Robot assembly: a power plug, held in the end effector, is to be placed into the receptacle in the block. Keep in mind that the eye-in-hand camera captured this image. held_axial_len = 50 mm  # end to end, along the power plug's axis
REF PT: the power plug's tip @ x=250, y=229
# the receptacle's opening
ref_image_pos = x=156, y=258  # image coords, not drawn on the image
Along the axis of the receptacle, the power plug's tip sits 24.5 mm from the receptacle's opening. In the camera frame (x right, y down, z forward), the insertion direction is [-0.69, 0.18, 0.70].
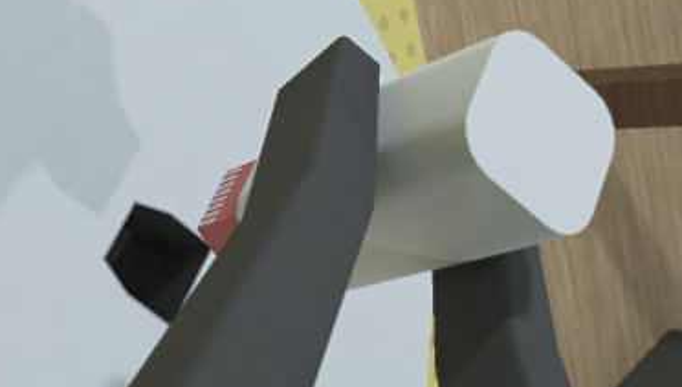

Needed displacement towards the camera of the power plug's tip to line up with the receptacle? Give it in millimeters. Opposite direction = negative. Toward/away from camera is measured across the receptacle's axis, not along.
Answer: -2.8
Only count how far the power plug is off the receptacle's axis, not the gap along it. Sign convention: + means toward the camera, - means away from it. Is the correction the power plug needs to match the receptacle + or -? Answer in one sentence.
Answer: The correction is -.
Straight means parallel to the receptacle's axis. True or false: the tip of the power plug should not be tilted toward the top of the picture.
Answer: False
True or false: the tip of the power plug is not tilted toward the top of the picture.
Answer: True
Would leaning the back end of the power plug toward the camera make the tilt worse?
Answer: Yes
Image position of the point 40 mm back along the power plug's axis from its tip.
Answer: x=472, y=155
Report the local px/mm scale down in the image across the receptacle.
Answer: 7.5
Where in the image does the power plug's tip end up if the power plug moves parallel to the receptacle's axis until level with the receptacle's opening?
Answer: x=137, y=252
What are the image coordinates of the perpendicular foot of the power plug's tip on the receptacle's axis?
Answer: x=270, y=236
